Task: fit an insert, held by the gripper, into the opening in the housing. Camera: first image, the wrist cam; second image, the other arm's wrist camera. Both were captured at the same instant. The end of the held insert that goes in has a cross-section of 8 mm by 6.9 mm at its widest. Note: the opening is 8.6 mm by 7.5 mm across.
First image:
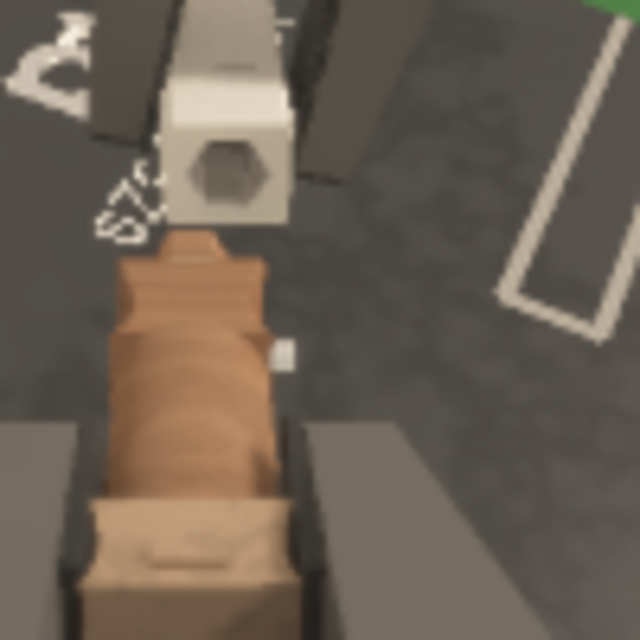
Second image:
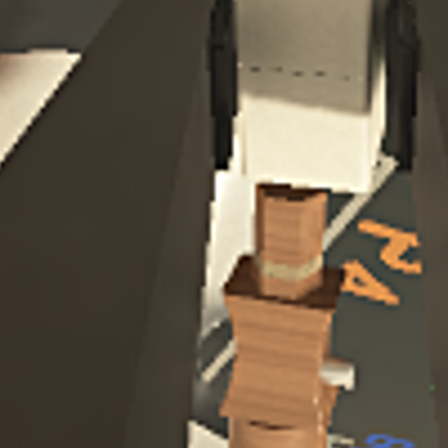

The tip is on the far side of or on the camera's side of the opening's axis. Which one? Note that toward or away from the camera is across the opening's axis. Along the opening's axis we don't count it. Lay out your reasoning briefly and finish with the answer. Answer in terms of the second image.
The second image: tip at (290, 186), opening at (315, 149)
The first image: tip at (191, 264), opening at (228, 174)
Let g be the gap along the axis, d the offset away from the second image's camera, and s the offset to the right in the second image
s ≈ -2.7 mm
In the second image it looks 4.0 mm out along the axis: 0.78 g - 0.63 d - 0.01 s = 4.0
In the first image it looks 8.4 mm out along the axis: 0.49 g + 0.83 d + 0.28 s = 8.4
Solving: g = 9.5 mm, d = 5.4 mm
Answer: Far side
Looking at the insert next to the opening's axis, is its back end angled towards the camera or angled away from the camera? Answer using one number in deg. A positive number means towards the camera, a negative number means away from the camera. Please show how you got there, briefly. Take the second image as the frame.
Tip at (290, 186)
30 mm back along its center line: (279, 399)
If it were straight, that would be at (297, 363)
The difference has a component of 40.7 px towards the camera
At about 6.07 px/mm, that's 40.7 / 6.07 = 6.7 mm
Its back end leans asin(6.7 / 30) = 13° that way, so its tip points away from the camera
Answer: 13
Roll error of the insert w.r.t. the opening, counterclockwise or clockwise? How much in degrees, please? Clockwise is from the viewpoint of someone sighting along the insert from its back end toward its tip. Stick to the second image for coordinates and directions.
Counterclockwise, 1 degree
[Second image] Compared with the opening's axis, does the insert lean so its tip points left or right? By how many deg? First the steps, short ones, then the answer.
Tip at (290, 186)
30 mm back along its center line: (279, 399)
If it were straight, that would be at (297, 363)
The difference has a component of 18.1 px left
At about 8.09 px/mm, that's 18.1 / 8.09 = 2.2 mm
Its back end leans asin(2.2 / 30) = 4° that way, so its tip points right
Answer: Right, 4 degrees
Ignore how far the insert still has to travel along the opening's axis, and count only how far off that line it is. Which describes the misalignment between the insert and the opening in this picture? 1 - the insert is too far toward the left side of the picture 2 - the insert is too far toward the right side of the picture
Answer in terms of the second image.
1
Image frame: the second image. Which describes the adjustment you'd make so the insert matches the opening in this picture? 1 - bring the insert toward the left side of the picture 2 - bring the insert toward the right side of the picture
2
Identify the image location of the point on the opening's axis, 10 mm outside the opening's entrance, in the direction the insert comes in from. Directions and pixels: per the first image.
(232, 226)
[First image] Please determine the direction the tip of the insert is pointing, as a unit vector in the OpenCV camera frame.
[0.00, -0.39, 0.92]
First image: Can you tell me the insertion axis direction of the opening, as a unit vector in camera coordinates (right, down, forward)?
[-0.02, -0.60, 0.80]
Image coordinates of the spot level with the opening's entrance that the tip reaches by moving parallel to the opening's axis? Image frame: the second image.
(288, 118)
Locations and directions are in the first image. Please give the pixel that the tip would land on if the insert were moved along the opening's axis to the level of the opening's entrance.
(189, 214)
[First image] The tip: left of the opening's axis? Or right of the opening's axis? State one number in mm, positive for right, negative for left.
-4.1
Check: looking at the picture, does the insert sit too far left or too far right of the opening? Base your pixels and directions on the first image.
Too far left
